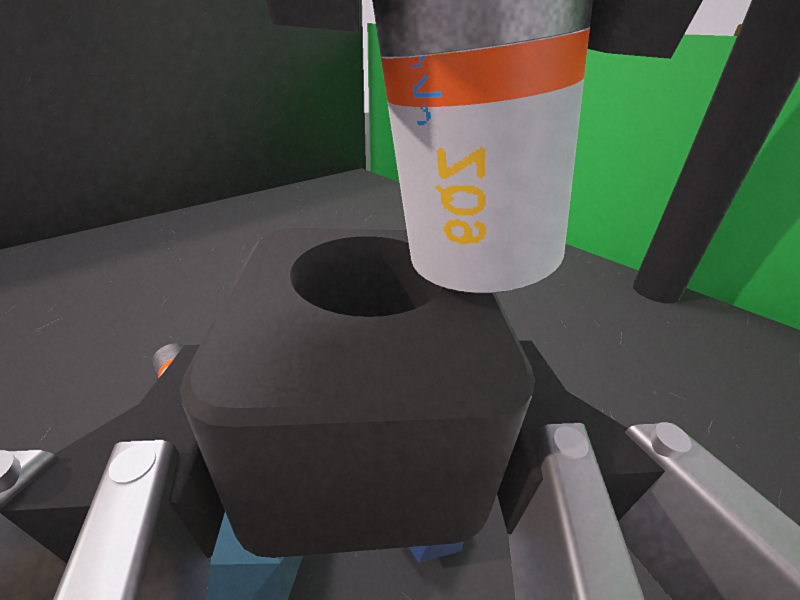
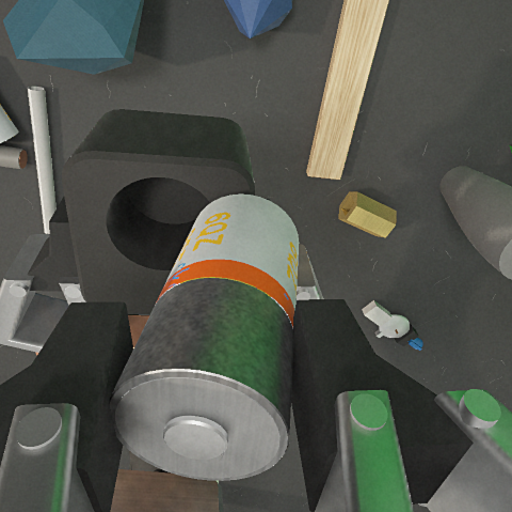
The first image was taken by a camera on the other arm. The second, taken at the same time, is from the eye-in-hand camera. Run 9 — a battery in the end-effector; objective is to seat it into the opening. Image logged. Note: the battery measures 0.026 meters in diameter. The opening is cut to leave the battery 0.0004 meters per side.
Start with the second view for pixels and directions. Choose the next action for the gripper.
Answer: Swing the battery's back end 11.4° right, pivoting on its tip. Move the battery 20 mm left. Then guide it straight in.
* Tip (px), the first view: (484,250)
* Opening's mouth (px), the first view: (369,269)
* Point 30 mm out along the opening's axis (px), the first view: (370,75)
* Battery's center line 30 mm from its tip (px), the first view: (480,50)
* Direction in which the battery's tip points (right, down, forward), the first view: [0.13, 0.81, 0.57]
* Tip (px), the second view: (245,241)
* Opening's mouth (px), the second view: (163,227)
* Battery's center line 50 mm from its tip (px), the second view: (196,433)
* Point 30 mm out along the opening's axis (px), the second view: (145,313)
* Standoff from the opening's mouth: 4 mm
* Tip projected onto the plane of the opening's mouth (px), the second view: (244,231)
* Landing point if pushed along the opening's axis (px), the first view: (480,272)
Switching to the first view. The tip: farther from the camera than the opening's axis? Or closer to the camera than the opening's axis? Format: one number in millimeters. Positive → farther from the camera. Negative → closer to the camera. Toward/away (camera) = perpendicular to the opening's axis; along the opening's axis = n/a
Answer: +3
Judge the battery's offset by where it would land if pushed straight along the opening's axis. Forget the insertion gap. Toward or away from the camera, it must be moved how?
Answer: Toward the camera
